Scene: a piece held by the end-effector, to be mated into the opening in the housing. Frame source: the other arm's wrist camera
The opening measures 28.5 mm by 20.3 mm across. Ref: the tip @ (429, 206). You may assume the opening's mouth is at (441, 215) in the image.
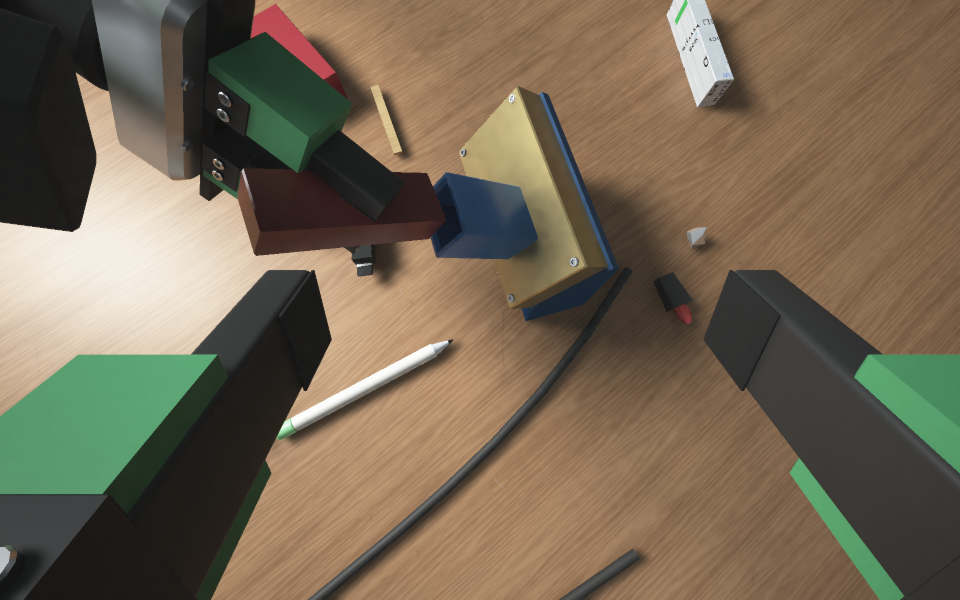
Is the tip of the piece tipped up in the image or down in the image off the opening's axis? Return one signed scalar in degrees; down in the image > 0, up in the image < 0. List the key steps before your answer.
Tip at (429, 206)
50 mm back along its center line: (335, 210)
If it were straight, that would be at (334, 195)
The difference has a component of 15.0 px down in the image
At about 2.31 px/mm, that's 15.0 / 2.31 = 6.5 mm
Its tail end leans asin(6.5 / 50) = 7° that way, so its tip points up in the image
So: -7

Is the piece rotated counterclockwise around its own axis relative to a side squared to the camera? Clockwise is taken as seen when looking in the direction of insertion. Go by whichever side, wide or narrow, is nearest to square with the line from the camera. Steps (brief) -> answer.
Across its tip, its midline runs from (420, 185) to (438, 228)
Square to the camera, that would run from (427, 180) to (430, 231)
So it's rolled about 31° counterclockwise
So: Yes

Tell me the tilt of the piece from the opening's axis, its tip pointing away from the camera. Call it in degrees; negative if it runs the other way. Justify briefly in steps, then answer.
Tip at (429, 206)
50 mm back along its center line: (335, 210)
If it were straight, that would be at (334, 195)
The difference has a component of 0.0 px toward the camera
At about 0.91 px/mm, that's 0.0 / 0.91 = 0.0 mm
Its tail end leans asin(0.0 / 50) = 0° that way
So: 0

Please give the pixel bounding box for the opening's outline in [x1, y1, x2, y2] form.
[425, 182, 459, 248]

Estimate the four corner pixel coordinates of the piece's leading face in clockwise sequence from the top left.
(428, 175), (446, 219), (430, 237), (413, 194)

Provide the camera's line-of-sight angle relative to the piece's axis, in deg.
56

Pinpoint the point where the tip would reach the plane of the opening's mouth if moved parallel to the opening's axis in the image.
(441, 208)
